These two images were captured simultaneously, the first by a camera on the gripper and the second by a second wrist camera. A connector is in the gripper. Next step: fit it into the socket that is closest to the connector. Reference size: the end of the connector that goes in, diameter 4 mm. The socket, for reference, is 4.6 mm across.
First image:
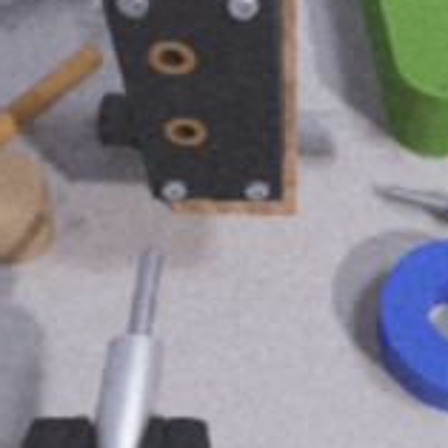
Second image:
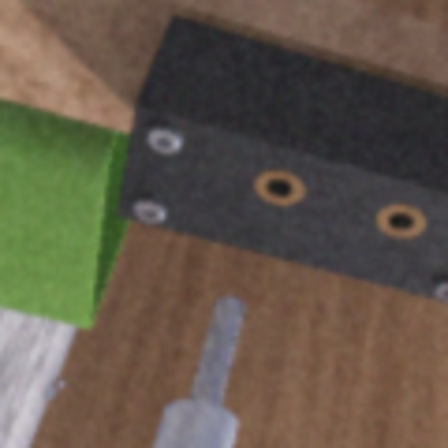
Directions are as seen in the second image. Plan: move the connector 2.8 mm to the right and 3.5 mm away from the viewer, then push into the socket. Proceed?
Yes. It's already straight, so go ahead.
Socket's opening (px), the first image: (185, 131)
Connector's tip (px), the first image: (152, 250)
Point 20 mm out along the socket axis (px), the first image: (172, 216)
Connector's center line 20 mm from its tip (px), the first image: (135, 357)
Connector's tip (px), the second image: (231, 302)
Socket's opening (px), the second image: (279, 187)
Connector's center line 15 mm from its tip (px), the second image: (206, 397)
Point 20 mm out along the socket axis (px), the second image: (254, 289)
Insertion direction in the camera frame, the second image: [0.08, -0.69, 0.72]
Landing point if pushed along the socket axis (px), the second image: (266, 169)
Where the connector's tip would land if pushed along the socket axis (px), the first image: (170, 141)
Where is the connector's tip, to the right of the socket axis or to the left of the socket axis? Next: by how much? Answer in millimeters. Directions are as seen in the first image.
2.6 mm left
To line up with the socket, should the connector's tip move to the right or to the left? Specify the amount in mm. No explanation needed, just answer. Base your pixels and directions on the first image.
2.6 mm right
